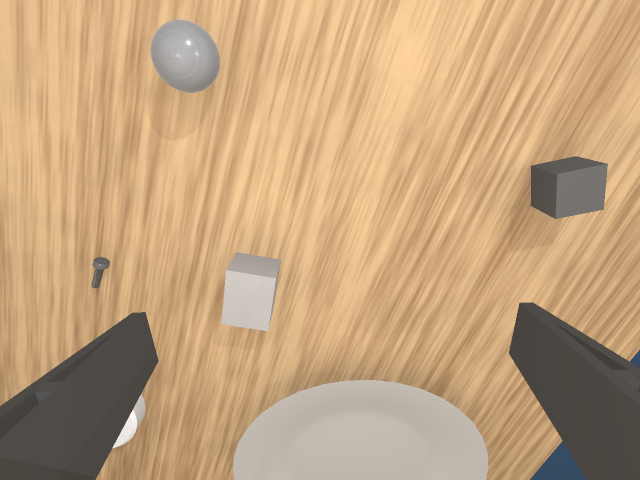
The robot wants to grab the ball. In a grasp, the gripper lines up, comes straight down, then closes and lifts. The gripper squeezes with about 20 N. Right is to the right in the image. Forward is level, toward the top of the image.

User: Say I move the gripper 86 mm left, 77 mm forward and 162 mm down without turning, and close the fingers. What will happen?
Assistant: It's held firmly, and lifts cleanly.
